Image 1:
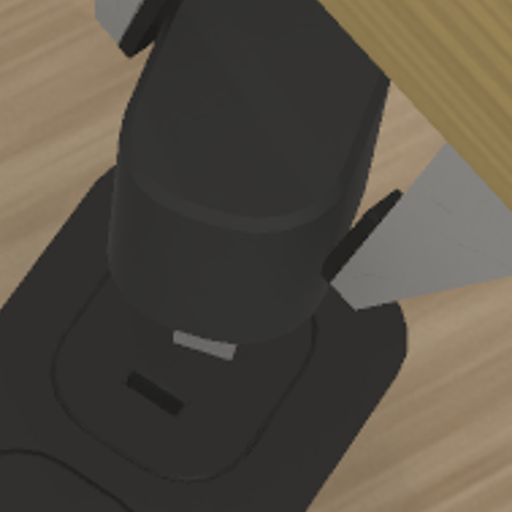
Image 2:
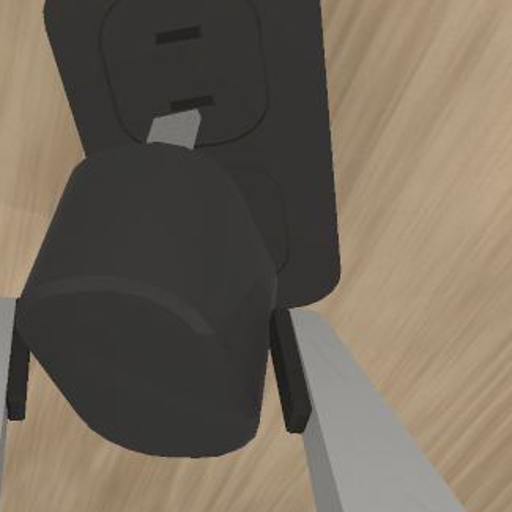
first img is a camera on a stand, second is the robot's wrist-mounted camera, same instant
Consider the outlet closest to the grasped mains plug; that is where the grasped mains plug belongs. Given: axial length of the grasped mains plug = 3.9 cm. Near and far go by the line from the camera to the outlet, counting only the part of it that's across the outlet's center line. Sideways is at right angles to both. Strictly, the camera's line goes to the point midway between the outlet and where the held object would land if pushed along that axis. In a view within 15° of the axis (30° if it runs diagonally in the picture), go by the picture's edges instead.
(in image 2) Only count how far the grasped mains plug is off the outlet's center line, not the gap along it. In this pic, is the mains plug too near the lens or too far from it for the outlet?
Too far
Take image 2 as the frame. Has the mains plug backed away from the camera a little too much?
Yes
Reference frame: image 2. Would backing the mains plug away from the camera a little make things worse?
Yes
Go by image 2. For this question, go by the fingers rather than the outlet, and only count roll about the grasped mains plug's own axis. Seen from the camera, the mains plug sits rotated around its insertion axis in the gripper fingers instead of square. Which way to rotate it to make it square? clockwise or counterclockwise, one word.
clockwise
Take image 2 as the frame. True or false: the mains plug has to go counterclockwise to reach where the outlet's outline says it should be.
False.
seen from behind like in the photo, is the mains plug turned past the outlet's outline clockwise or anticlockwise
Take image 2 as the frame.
anticlockwise
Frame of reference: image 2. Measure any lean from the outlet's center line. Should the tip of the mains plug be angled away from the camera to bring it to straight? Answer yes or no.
yes
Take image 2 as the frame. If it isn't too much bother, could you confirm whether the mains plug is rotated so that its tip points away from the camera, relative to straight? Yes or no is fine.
No
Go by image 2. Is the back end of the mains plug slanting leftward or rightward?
It slants leftward.
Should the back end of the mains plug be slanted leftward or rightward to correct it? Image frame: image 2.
It should be slanted rightward.
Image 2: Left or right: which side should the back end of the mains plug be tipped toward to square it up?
Right
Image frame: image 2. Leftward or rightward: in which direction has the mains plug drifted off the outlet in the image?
Rightward
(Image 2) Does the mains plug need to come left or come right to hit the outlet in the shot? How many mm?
Left, 1 mm
